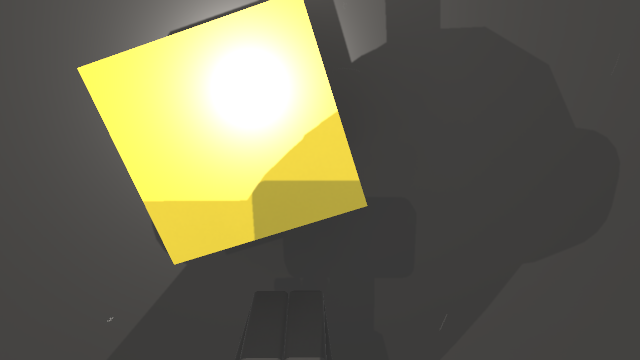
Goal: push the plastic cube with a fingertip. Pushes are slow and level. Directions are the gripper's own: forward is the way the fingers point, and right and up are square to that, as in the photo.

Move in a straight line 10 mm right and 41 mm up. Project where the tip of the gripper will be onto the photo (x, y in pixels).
(326, 178)

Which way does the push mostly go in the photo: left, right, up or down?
up

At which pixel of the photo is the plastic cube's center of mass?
(246, 118)

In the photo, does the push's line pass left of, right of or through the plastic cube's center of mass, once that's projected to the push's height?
Right of it

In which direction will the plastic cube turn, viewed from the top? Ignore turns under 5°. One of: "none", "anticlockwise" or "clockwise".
anticlockwise

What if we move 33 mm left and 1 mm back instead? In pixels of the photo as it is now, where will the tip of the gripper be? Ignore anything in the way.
(168, 319)
